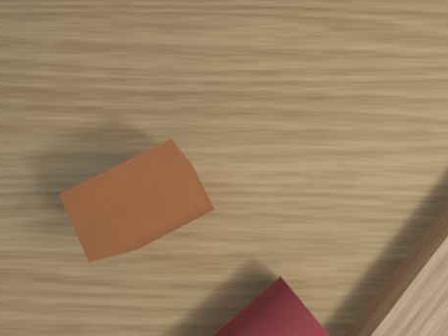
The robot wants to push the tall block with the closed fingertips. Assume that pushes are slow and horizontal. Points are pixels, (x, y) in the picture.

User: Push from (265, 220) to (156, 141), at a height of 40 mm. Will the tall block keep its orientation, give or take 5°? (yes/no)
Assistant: no
